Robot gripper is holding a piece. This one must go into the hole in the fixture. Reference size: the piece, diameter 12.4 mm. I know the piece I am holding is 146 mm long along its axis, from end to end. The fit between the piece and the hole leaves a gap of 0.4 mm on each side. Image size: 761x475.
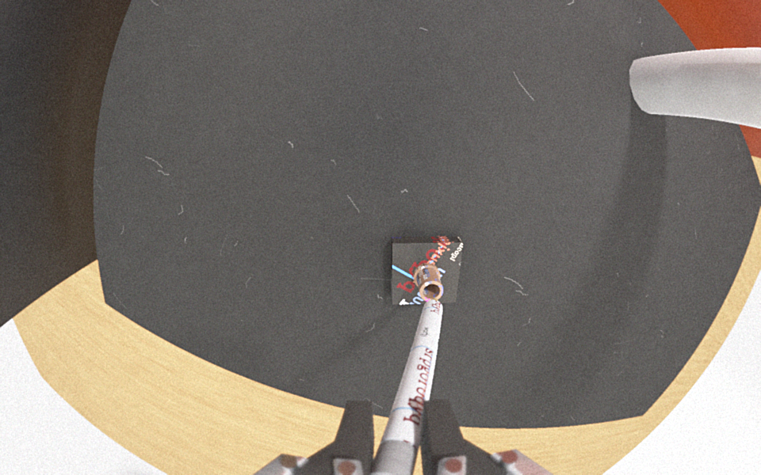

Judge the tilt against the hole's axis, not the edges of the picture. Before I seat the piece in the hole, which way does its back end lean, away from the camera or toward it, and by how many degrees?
Toward the camera, by 14 degrees.

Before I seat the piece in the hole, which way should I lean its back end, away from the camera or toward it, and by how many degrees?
Away from the camera, by 14 degrees.

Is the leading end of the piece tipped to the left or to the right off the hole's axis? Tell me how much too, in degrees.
Right, 11°
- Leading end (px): [435, 297]
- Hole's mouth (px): [431, 291]
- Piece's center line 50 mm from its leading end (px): [428, 331]
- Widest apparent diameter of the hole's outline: 18 px
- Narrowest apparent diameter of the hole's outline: 15 px
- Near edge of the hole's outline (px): [429, 284]
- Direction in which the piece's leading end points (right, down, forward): [0.25, -0.17, 0.95]
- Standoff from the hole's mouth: 10.4 mm
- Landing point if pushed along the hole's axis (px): [432, 290]
